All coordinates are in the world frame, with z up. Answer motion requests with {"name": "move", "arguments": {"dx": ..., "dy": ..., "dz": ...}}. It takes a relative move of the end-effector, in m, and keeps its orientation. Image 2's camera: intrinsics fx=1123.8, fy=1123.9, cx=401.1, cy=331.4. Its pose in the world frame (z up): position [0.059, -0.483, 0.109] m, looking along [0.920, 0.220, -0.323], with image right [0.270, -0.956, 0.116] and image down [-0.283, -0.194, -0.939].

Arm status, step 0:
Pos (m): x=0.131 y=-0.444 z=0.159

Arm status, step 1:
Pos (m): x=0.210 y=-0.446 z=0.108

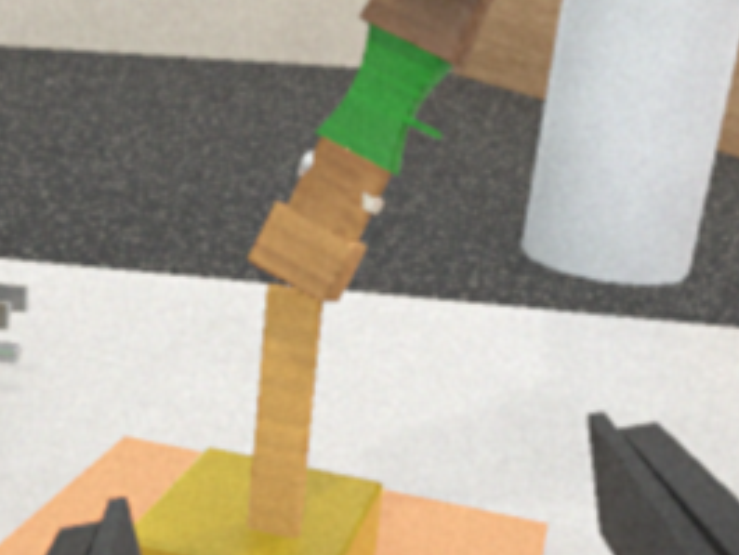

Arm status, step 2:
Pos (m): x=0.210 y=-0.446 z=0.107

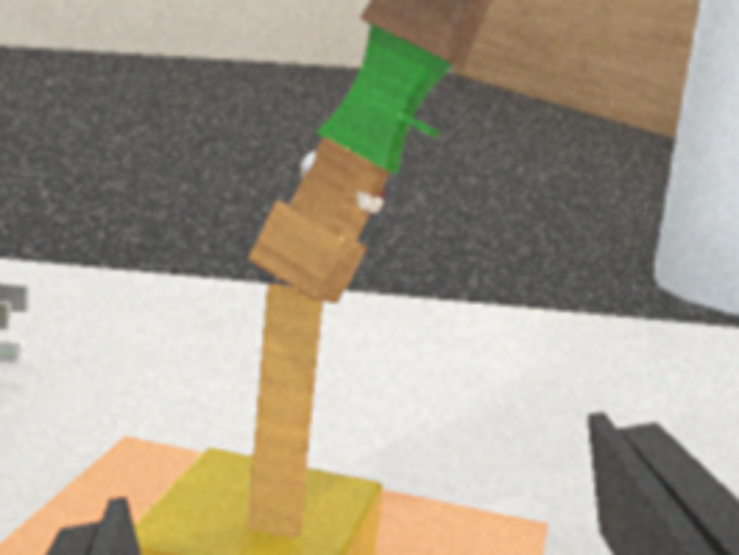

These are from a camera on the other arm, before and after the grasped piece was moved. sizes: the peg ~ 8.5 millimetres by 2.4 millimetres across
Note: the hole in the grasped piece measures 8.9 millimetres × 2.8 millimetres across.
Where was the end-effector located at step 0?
x=0.131 y=-0.444 z=0.159

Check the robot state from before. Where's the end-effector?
x=0.210 y=-0.446 z=0.107
